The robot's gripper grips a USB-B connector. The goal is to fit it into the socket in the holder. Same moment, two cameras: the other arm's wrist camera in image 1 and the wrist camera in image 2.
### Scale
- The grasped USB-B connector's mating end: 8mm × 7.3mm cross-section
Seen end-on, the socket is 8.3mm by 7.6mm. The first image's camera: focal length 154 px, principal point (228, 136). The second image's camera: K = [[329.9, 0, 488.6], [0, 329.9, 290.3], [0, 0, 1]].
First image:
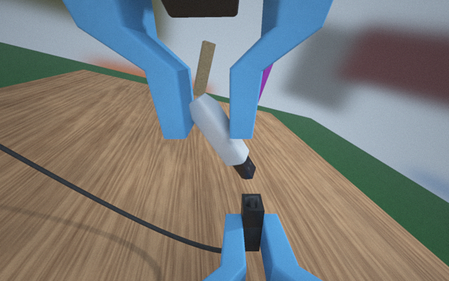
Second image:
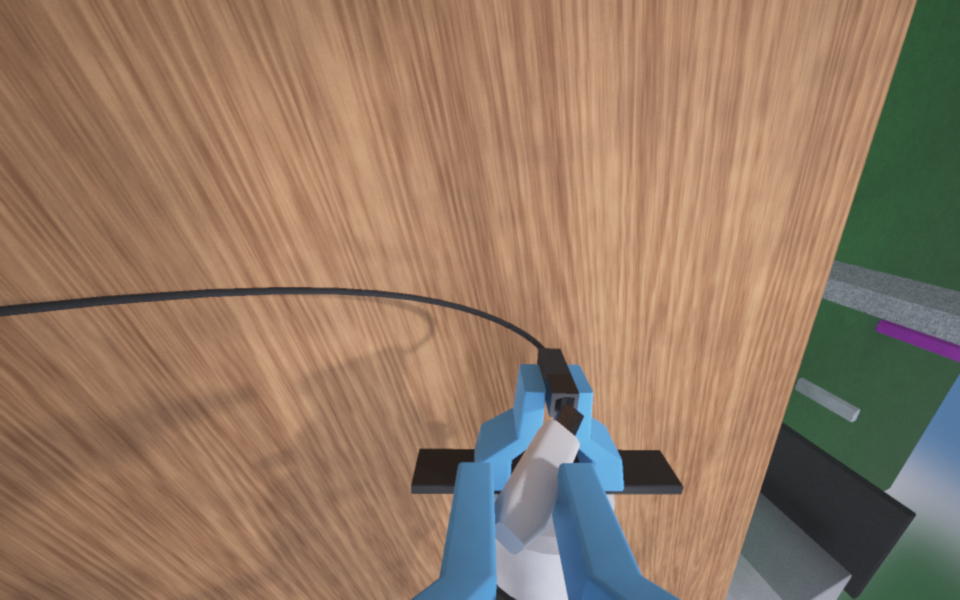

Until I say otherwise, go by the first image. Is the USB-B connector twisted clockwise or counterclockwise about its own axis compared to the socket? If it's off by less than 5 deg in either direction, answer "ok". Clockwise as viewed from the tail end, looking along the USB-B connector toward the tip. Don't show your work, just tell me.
clockwise
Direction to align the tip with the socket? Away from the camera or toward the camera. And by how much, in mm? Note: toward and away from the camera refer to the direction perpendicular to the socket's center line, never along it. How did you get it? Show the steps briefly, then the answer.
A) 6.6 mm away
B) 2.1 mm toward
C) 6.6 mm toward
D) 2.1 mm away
The first image: tip at (248, 174), socket at (252, 201)
The second image: tip at (569, 414), socket at (564, 405)
Let g be the gap along the axis, d the offset away from the first image's camera, and s the offset to the right in the first image
s ≈ -3.1 mm
In the first image it looks 13.6 mm out along the axis: 0.68 g + 0.73 d + 0.02 s = 13.6
In the second image it looks 3.3 mm out along the axis: 0.67 g - 0.63 d + 0.39 s = 3.3
Solving: g = 13.0 mm, d = 6.6 mm
Answer: C
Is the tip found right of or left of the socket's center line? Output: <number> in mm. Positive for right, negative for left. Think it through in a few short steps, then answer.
Tip at (248, 174), socket at (252, 201)
Gap along the axis ≈ 13.0 mm
Pushed straight in, it lands at (247, 192)
Its miss has a component of 5.5 px left
Scale that way ≈ 1.81 px/mm
Offset = 5.5 / 1.81 = 3.0 mm
Answer: -3.0
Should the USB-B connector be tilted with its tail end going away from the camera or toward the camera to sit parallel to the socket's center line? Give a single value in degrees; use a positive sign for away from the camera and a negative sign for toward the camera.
7
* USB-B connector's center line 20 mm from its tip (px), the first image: (229, 146)
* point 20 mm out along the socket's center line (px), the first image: (255, 171)
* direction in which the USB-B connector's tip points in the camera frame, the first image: [0.52, 0.77, 0.36]
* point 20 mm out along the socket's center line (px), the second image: (577, 445)
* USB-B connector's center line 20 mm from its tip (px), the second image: (549, 454)
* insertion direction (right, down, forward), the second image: [-0.02, -0.36, 0.93]
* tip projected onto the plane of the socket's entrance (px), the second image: (561, 391)
